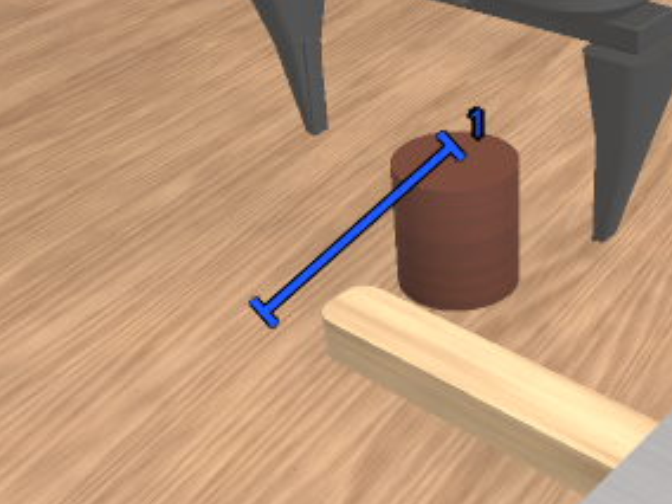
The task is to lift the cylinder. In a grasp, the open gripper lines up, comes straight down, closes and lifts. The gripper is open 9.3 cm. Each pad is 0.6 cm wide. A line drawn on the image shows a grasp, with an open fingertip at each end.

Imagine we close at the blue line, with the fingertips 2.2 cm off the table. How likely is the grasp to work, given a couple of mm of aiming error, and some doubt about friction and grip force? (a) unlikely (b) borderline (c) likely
a
